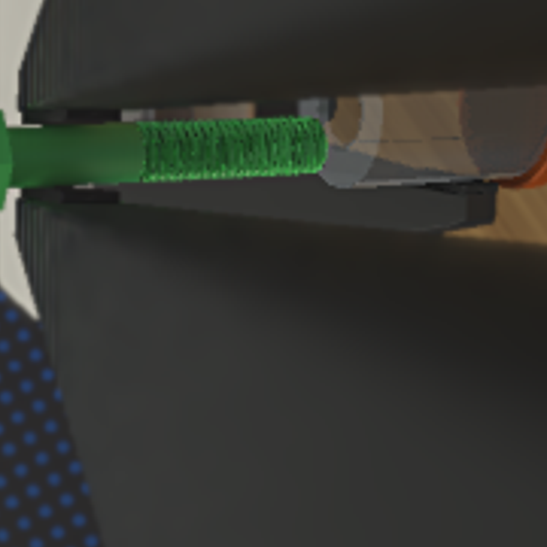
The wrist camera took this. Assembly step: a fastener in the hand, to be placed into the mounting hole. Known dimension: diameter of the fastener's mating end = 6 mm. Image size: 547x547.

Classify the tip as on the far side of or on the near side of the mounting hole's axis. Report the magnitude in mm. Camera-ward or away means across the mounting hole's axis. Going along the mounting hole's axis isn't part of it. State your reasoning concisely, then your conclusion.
Tip at (313, 145), mounting hole at (339, 111)
Gap along the axis ≈ 11.5 mm
Pushed straight in, it lands at (402, 141)
Its miss has a component of 62.3 px to the near side
Scale that way ≈ 4.99 px/mm
Offset = 62.3 / 4.99 = 12.5 mm
So: Near side, 12.5 mm
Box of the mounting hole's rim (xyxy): [321, 78, 357, 144]
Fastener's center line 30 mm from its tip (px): (43, 155)
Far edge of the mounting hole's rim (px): (321, 112)
